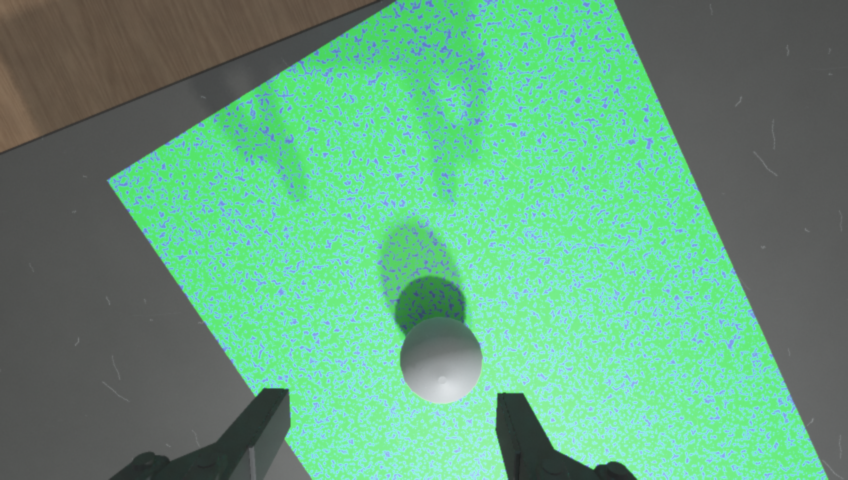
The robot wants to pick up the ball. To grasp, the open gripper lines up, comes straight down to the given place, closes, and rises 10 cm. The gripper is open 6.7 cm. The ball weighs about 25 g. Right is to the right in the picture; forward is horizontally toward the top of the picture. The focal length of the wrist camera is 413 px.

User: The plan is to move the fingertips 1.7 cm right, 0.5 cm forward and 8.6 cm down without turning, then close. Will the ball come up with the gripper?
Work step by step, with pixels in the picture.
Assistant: Open fingertips: (374, 305) and (501, 307)
Their height above the table: 1.4 cm
Way in: clear.
The fingers overlap it by 1.8 cm from their tips.
They only catch its edge, so the first finger pushes it aside.
Answer: No.

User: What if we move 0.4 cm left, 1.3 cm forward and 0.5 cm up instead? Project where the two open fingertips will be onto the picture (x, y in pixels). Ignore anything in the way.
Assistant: (268, 378) and (485, 382)

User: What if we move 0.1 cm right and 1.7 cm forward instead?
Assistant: (291, 359) and (500, 363)

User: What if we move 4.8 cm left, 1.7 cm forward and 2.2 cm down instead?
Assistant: (177, 331) and (357, 334)
